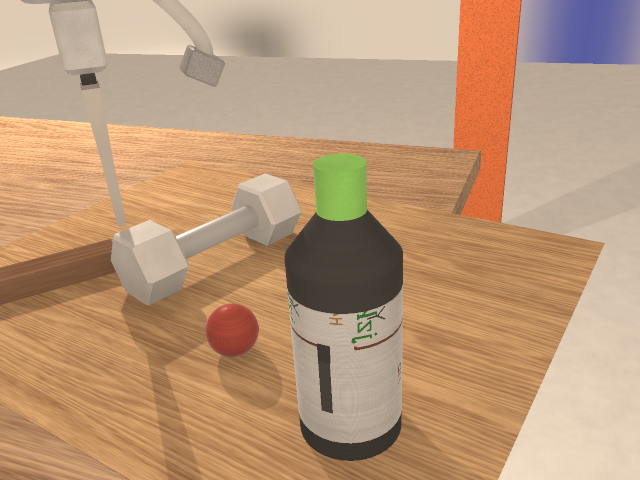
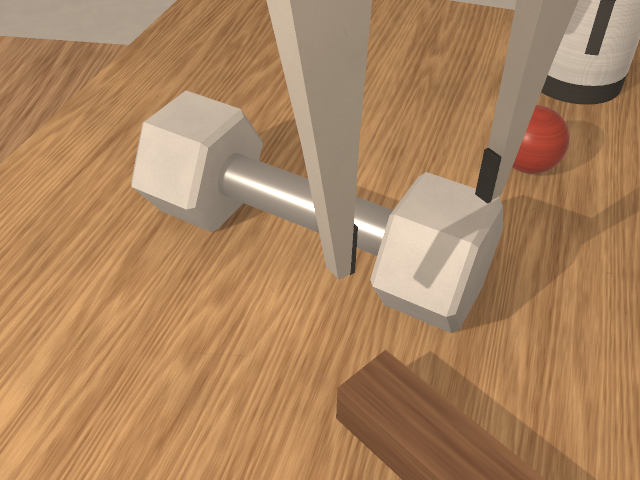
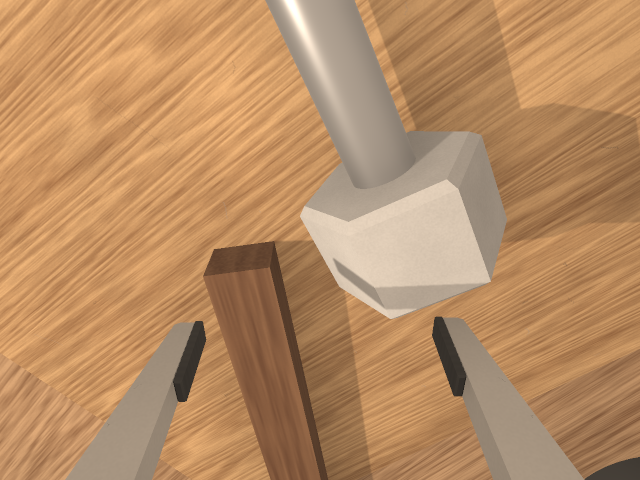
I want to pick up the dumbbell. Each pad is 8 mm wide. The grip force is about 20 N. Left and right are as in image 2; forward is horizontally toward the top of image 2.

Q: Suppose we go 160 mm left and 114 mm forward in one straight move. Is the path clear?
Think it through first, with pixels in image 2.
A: Path of the gripper's tip: (418, 231) to (88, 79)
Height above the table: 74 mm to 74 mm
Nothing is in the way.
Answer: Yes
